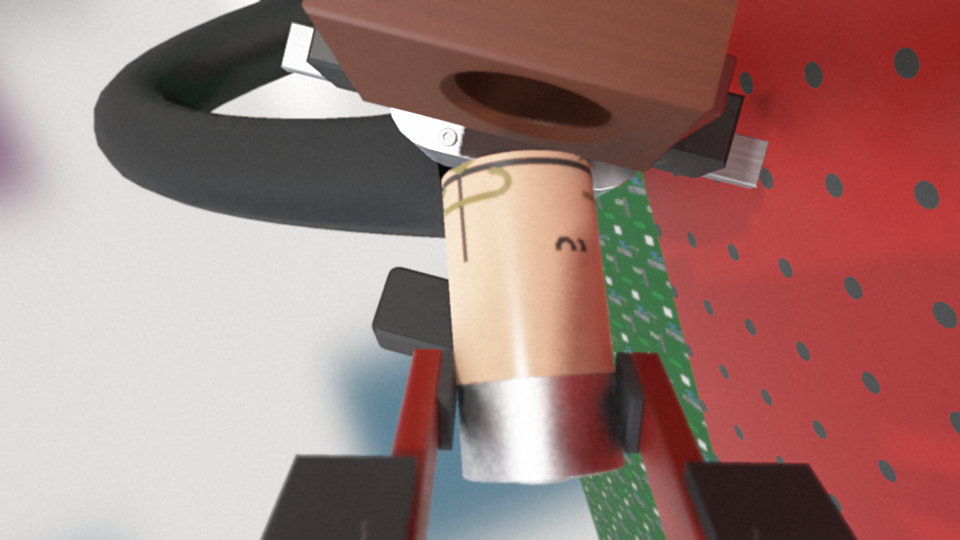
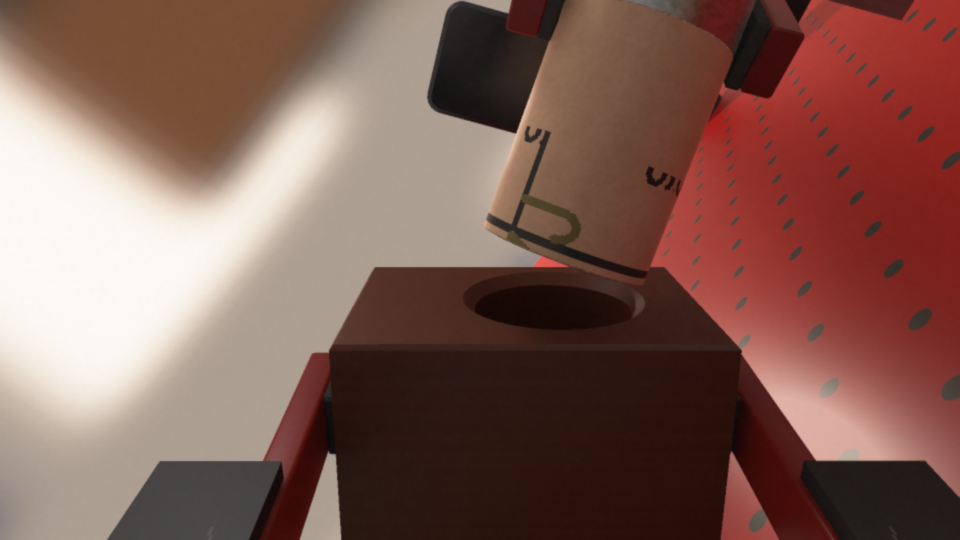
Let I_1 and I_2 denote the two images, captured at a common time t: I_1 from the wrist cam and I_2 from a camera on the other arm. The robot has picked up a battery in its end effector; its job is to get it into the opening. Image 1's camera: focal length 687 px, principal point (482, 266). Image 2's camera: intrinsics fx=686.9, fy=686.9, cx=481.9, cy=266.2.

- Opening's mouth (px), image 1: (529, 110)
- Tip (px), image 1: (515, 175)
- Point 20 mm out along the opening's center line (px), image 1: (498, 227)
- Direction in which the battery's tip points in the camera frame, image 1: [-0.08, -0.98, 0.19]
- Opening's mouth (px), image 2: (552, 297)
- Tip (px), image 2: (561, 255)
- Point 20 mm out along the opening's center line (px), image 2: (556, 179)
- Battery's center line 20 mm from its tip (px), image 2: (608, 131)
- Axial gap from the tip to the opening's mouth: 9.4 mm
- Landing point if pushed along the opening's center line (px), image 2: (560, 313)
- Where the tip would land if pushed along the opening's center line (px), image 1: (529, 124)
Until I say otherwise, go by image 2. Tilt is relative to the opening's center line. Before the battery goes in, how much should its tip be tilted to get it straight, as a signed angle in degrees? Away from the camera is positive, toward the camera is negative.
+9.4°
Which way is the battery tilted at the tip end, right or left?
Left
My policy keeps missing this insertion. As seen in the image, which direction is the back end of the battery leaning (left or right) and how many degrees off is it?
Right, 18.6 degrees
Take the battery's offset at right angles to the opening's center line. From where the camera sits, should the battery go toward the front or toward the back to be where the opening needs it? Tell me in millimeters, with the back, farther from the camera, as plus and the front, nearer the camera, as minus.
+7.8 mm
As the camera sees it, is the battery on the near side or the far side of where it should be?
the near side
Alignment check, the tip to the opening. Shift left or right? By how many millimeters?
1.3 mm left
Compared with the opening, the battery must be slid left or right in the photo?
Left
